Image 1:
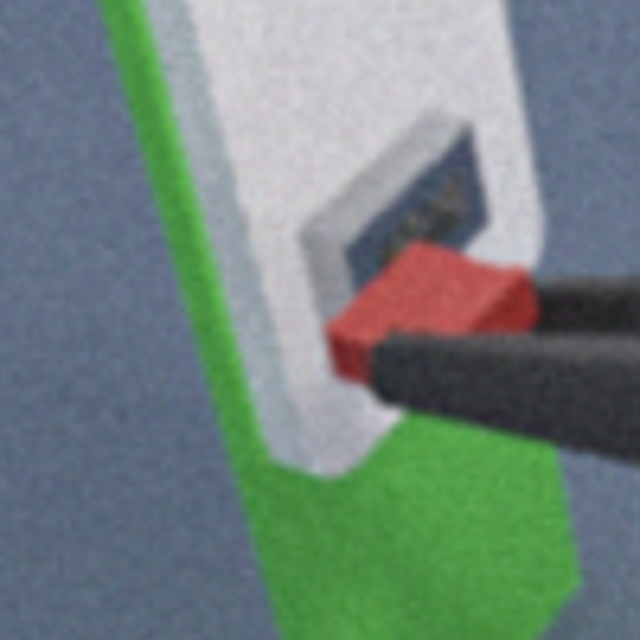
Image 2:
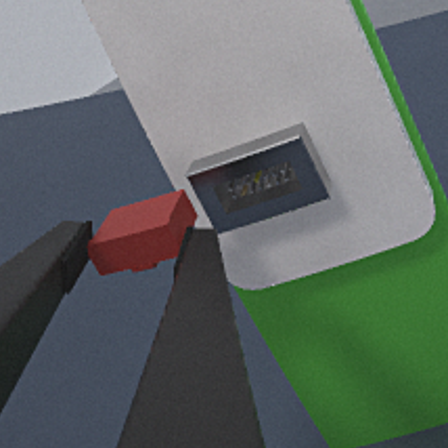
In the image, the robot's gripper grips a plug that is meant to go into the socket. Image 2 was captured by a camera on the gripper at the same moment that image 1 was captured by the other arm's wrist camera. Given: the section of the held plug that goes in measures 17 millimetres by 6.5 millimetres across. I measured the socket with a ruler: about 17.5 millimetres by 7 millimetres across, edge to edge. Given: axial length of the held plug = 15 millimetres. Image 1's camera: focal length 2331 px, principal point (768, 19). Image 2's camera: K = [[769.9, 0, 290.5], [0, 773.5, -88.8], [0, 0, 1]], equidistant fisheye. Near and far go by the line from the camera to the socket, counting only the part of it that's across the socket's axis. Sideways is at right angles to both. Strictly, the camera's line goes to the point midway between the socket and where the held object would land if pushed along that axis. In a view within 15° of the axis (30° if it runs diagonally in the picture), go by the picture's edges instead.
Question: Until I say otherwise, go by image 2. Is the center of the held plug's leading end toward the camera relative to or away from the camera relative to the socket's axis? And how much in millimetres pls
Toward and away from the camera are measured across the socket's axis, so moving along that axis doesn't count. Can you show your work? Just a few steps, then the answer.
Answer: Image 2: leading end at (154, 212), socket at (257, 188)
Image 1: leading end at (373, 308), socket at (423, 233)
Let g be the gap along the axis, d the offset away from image 2's camera, and s the offset to the right in image 2
s ≈ -17.0 mm
In image 2 it looks 11.3 mm out along the axis: 0.48 g + 0.87 d + 0.1 s = 11.3
In image 1 it looks -3.1 mm out along the axis: 0.83 g - 0.04 d + 0.55 s = -3.1
Solving: g = 8.0 mm, d = 10.5 mm
Answer: away, 10.5 mm

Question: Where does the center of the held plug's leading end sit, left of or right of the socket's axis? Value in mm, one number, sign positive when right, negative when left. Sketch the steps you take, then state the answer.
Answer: Leading end at (154, 212), socket at (257, 188)
Gap along the axis ≈ 8.0 mm
Pushed straight in, it lands at (164, 194)
Its miss has a component of 82.3 px left
Scale that way ≈ 4.84 px/mm
Offset = 82.3 / 4.84 = 17.0 mm
Answer: -17.0

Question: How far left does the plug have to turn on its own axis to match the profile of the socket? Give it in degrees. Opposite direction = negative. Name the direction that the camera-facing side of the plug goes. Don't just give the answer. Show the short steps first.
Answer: Across its leading end, its midline runs from (147, 198) to (161, 225)
Matched to the socket, that would run from (147, 199) to (161, 225)
So it's rolled about 1° right
Answer: 1

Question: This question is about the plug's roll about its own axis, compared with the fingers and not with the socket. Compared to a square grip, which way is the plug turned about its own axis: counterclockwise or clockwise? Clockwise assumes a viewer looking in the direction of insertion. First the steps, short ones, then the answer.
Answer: Across its leading end, its midline runs from (147, 198) to (161, 225)
Square in the fingers, that would run from (153, 198) to (155, 225)
So it's rolled about 23° counterclockwise
Answer: counterclockwise
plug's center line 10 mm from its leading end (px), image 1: (447, 330)
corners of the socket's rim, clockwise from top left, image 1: (374, 251), (459, 169), (469, 216), (385, 299)
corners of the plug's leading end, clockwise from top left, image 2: (112, 209), (184, 188), (198, 215), (126, 234)
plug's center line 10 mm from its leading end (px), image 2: (140, 237)
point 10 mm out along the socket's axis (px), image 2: (249, 211)
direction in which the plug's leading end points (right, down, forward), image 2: [0.12, -0.14, 0.98]
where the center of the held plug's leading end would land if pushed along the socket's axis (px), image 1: (315, 292)
